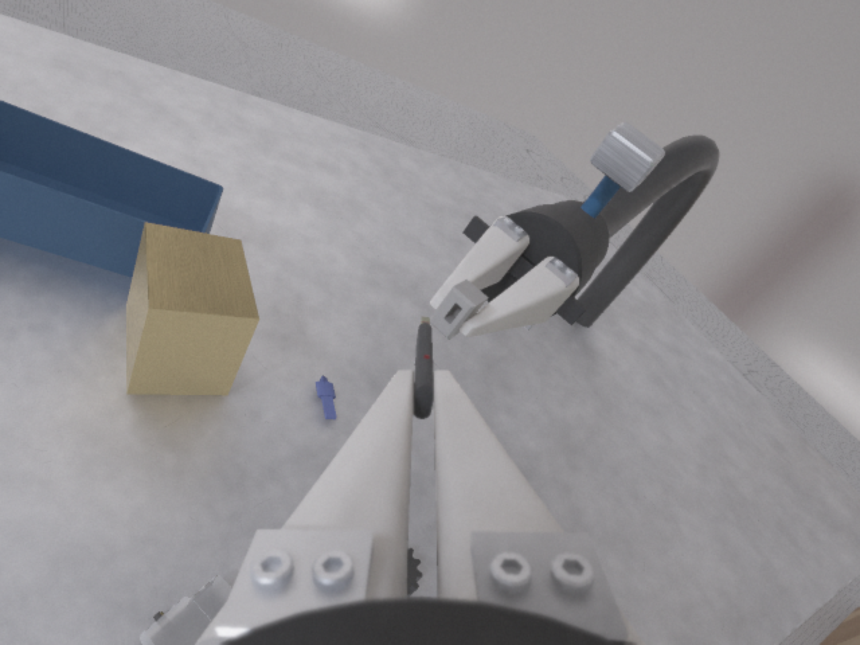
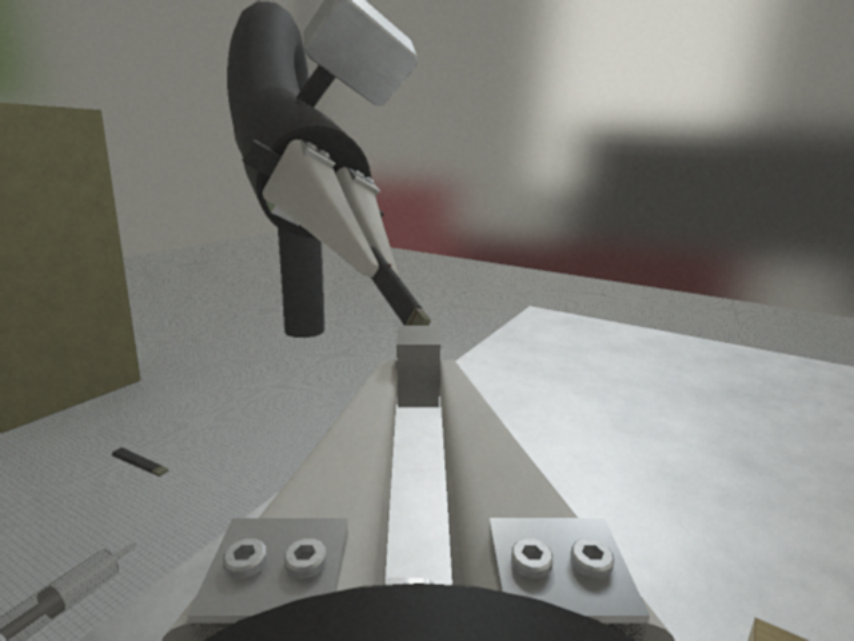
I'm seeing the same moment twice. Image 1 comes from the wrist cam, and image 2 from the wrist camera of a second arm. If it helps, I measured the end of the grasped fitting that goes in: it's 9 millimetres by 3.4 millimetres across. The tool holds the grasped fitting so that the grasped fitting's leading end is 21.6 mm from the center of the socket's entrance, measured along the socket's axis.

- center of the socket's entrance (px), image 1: (452,313)
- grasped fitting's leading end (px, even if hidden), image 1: (424,327)
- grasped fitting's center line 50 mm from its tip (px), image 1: (423,386)
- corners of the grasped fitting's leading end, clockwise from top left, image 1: (421,316), (429,317), (426,337), (418,336)
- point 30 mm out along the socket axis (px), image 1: (420,334)
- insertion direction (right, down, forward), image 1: [0.46, -0.27, 0.85]
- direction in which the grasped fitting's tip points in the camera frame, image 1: [0.01, -0.35, 0.94]
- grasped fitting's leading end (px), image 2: (422,329)
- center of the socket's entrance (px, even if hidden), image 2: (416,350)
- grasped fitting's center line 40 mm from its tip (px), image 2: (384,278)
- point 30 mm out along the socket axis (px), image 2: (416,317)
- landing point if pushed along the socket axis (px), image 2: (423,355)
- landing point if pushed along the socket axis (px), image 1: (446,313)
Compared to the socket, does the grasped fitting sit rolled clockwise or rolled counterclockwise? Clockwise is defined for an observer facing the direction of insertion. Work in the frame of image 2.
counterclockwise
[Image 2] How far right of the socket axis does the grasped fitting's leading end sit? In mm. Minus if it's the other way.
+2
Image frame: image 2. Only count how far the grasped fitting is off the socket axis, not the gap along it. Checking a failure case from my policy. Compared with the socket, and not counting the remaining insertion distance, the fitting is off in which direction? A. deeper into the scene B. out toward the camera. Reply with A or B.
A
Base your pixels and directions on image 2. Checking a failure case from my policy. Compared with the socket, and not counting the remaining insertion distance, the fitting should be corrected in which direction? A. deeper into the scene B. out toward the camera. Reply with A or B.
B
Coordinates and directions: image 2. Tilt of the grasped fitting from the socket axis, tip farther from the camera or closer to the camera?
farther
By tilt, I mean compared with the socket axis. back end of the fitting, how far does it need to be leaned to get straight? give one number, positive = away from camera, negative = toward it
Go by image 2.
+14°
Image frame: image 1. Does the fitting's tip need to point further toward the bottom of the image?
Yes
